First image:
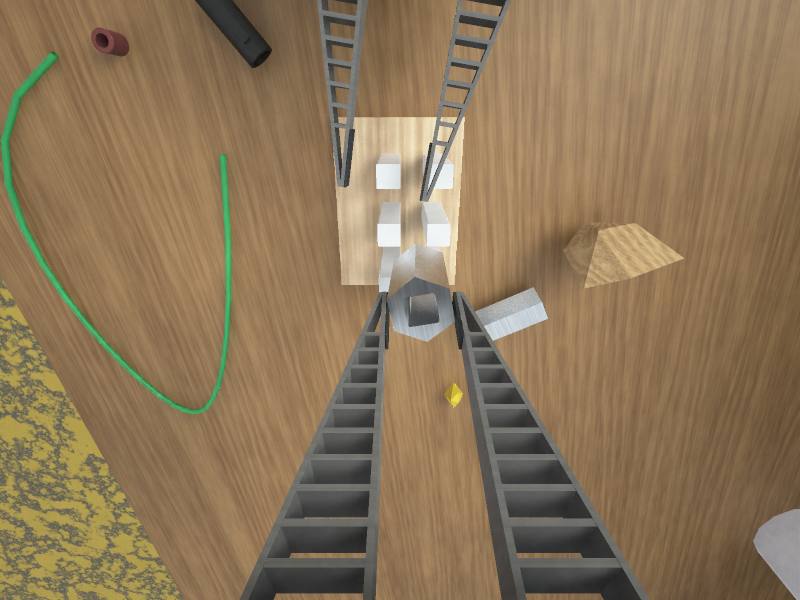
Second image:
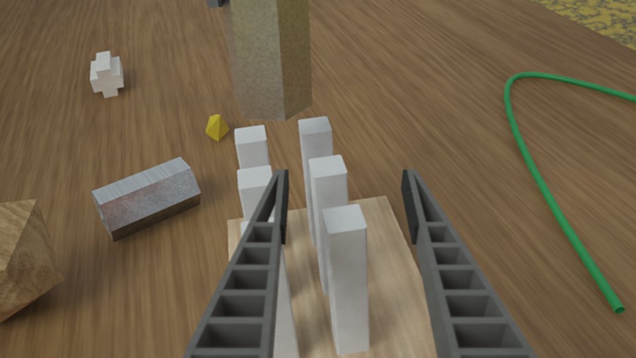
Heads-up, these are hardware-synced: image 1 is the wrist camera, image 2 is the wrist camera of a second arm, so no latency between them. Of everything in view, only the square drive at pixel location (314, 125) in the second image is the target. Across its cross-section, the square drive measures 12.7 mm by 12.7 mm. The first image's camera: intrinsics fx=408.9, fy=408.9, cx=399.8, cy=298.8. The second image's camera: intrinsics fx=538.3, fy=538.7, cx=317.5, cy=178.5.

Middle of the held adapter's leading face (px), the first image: [420, 270]
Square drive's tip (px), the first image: [389, 287]
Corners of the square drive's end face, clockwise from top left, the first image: [378, 277], [400, 277], [400, 297], [379, 297]
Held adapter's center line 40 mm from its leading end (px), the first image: [421, 301]
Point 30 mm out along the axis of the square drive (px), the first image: [388, 310]
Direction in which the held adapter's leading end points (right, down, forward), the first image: [0.04, -0.39, 0.92]
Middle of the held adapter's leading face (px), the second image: [273, 103]
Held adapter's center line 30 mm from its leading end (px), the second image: [266, 22]
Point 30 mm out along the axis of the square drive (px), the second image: [308, 58]
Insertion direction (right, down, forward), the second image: [0.07, 0.81, 0.58]
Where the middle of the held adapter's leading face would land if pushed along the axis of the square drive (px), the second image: [280, 155]
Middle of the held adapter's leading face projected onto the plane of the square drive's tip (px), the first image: [418, 256]
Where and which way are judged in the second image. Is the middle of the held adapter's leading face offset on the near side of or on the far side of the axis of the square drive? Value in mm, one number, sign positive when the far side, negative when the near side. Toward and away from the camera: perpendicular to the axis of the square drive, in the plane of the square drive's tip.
-20.3
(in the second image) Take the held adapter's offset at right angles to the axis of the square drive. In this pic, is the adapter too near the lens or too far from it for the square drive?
Too near
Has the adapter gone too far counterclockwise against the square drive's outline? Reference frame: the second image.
Yes
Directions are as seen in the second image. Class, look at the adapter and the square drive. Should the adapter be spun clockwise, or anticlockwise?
clockwise
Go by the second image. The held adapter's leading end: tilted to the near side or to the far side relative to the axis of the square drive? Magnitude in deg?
Far side, 1.0°
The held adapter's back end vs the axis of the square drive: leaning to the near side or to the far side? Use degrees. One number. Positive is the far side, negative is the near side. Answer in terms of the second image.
-1.0
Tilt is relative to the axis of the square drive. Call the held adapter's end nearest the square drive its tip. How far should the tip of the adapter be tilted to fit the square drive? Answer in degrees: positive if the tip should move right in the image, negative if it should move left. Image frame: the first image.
-2.3°
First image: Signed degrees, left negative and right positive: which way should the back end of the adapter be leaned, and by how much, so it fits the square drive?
+2.3°
